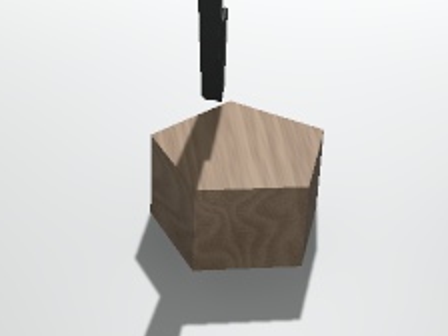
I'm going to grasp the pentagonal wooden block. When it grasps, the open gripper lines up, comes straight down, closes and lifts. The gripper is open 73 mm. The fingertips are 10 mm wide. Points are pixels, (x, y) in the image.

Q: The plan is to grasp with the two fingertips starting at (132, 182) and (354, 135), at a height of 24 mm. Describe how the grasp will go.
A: It's held firmly, and lifts cleanly.
